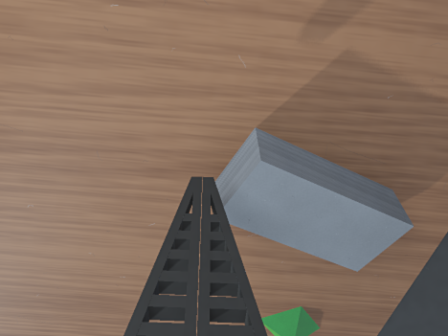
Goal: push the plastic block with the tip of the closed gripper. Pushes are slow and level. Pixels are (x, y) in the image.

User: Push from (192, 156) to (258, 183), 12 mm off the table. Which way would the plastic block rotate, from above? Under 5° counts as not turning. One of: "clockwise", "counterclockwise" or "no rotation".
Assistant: no rotation

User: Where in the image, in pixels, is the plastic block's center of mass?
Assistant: (308, 203)
